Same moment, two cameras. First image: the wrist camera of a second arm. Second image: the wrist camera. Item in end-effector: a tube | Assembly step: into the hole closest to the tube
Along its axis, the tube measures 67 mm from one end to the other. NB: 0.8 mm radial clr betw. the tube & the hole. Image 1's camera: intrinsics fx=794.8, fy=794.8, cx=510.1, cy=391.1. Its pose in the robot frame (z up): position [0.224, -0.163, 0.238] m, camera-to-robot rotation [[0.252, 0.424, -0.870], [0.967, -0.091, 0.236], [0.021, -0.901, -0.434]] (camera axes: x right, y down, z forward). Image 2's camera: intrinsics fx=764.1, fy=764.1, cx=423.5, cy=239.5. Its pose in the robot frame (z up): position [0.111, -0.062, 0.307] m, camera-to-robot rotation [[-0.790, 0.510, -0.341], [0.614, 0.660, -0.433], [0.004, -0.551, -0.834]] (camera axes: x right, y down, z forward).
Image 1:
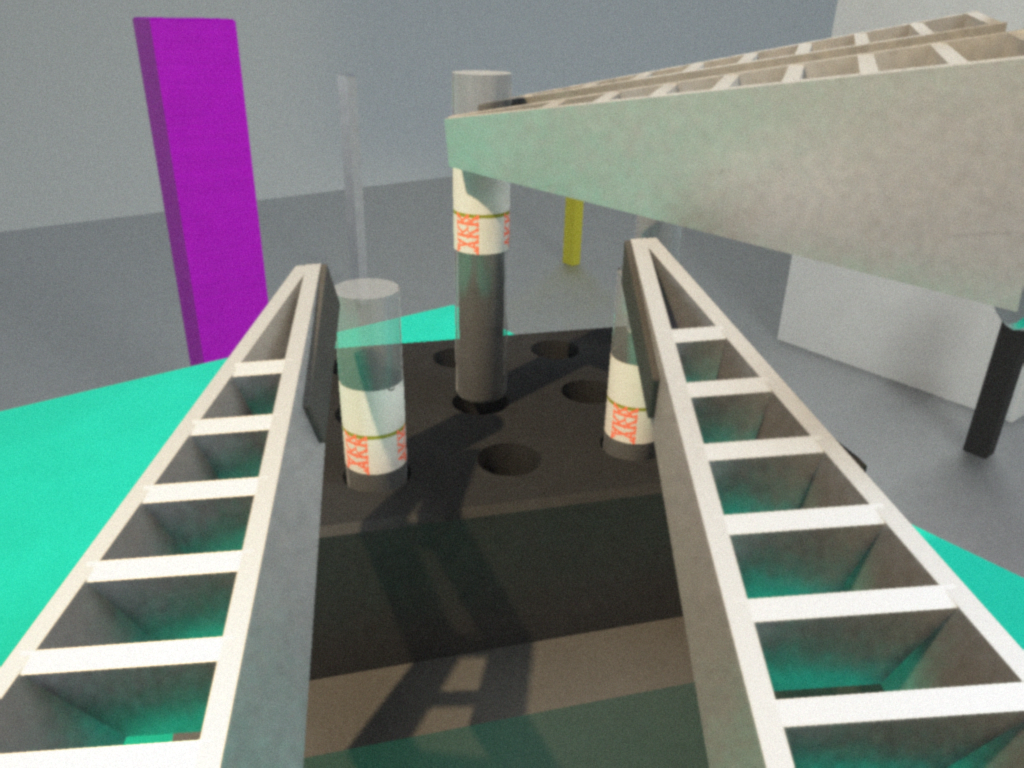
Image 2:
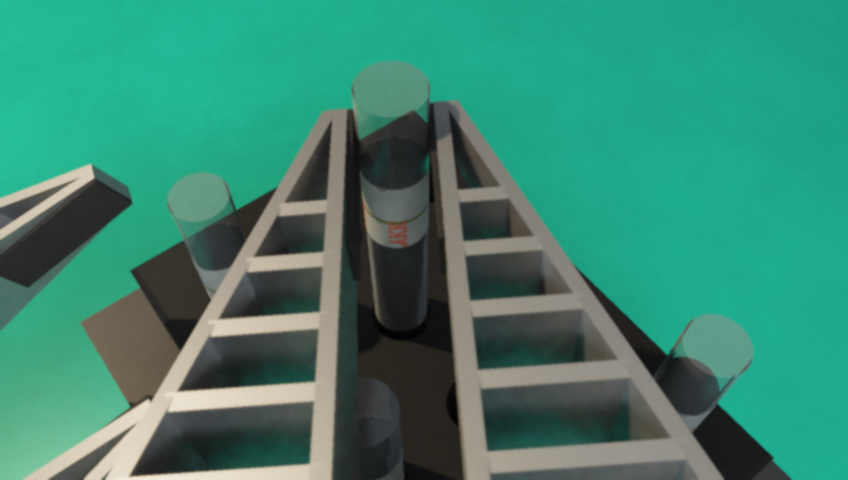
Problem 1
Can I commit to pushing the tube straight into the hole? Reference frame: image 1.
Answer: Yes. It's lined up and straight, so slide it straight in.
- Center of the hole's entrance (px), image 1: (480, 401)
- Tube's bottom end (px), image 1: (481, 392)
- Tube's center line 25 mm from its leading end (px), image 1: (481, 286)
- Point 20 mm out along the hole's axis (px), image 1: (480, 318)
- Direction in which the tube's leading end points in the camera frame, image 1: [-0.02, 0.90, 0.43]
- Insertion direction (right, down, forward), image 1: [-0.02, 0.90, 0.43]
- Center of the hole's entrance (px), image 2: (401, 314)
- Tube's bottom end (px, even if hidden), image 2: (401, 310)
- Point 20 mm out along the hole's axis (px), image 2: (399, 266)
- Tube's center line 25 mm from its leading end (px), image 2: (398, 247)
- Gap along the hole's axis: 2 mm
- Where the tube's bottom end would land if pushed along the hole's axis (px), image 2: (401, 315)
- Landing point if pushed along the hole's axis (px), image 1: (481, 401)
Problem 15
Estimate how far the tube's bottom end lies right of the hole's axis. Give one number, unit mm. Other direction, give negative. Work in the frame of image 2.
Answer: 0
